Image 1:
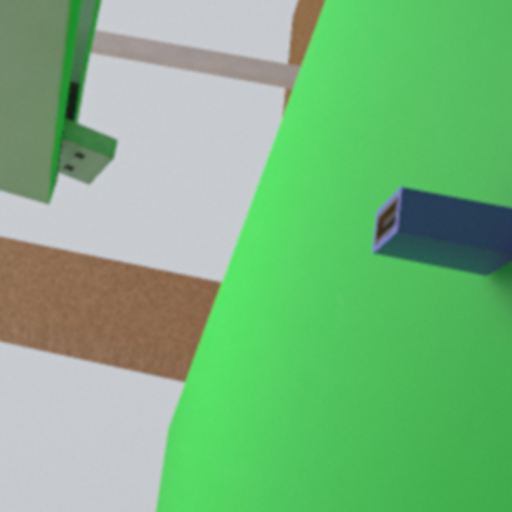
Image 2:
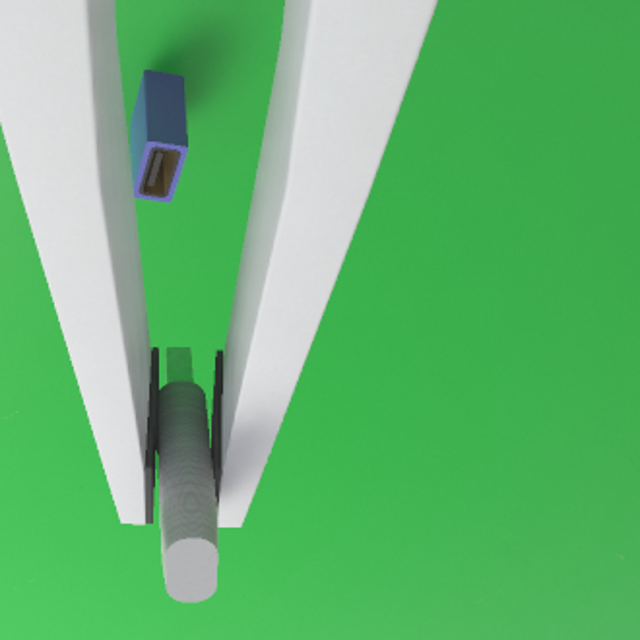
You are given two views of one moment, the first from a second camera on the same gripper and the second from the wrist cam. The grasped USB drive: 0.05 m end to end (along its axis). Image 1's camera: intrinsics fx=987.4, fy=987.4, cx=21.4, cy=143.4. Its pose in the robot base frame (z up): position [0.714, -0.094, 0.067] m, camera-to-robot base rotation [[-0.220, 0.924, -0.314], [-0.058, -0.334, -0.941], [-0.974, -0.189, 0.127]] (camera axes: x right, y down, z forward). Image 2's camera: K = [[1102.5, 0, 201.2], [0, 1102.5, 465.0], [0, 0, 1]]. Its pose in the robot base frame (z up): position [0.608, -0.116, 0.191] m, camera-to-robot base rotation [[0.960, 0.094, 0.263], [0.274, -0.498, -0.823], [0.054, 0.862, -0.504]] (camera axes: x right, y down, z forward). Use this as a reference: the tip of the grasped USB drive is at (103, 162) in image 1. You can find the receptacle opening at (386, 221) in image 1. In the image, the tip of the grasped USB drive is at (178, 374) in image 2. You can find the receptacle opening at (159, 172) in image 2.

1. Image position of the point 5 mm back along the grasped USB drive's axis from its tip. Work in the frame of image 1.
(80, 153)

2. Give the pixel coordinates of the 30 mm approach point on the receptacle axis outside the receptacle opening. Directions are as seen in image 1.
(226, 189)

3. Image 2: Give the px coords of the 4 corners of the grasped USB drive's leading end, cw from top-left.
(165, 346), (190, 346), (190, 400), (166, 400)

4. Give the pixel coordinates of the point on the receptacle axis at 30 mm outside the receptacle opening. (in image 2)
(164, 284)

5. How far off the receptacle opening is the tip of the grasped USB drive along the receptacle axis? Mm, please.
53.8 mm

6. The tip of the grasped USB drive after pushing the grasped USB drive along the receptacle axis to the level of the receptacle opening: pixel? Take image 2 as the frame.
(166, 160)

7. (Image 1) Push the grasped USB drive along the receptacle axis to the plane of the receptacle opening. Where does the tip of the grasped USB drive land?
(392, 219)

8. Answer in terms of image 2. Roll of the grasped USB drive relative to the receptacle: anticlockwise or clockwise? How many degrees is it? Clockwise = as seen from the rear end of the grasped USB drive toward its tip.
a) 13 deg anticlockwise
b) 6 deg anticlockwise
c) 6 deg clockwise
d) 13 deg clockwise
a

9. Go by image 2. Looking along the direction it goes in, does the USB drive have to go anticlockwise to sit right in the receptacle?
No

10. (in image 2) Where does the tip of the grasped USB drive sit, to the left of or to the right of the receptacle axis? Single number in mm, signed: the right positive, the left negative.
1.7

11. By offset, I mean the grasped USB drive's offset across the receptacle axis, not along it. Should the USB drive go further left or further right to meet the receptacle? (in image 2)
left

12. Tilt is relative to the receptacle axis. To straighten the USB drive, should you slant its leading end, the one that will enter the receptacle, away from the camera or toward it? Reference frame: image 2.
toward

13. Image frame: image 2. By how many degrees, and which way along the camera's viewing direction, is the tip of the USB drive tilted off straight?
20° away from the camera

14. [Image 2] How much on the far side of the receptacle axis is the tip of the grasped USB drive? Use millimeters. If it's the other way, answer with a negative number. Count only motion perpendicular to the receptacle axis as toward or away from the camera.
-3.5

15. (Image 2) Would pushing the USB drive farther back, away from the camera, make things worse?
No
